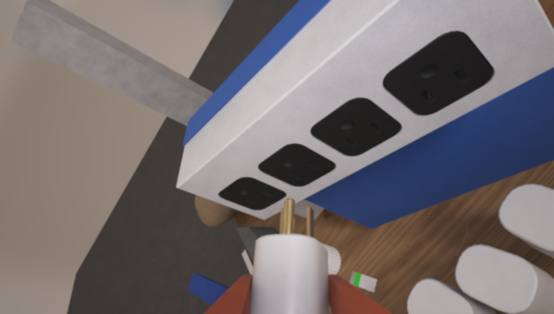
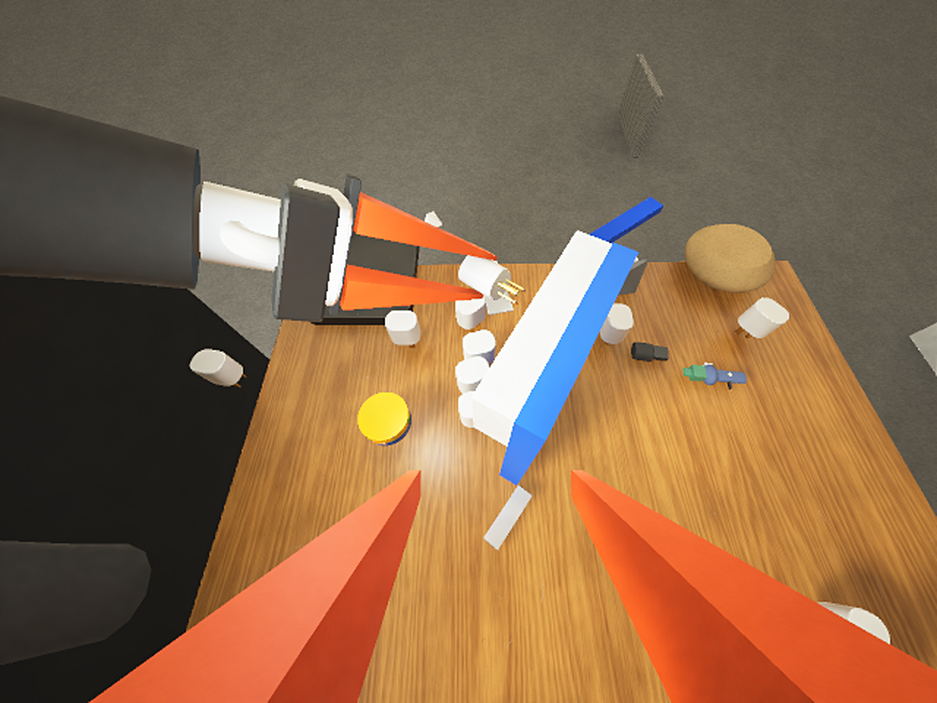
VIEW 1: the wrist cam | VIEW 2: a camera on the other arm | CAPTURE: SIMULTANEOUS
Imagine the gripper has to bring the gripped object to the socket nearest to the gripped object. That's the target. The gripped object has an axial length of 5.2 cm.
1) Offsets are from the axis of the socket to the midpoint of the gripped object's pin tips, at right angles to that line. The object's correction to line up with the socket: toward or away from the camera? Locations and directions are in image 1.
Toward
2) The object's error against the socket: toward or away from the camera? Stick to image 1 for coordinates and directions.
Away
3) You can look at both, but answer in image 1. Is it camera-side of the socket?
No.
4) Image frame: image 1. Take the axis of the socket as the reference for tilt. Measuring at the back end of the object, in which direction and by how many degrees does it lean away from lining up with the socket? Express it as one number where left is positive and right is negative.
+4°
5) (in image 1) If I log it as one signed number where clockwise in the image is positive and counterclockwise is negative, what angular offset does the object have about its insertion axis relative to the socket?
29°
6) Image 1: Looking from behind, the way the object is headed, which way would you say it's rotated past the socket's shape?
Clockwise.
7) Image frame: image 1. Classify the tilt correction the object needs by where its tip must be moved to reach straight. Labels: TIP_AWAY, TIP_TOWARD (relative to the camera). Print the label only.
TIP_AWAY
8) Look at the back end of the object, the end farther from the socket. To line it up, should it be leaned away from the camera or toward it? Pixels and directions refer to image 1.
Toward it
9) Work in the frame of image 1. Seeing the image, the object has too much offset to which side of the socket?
The left
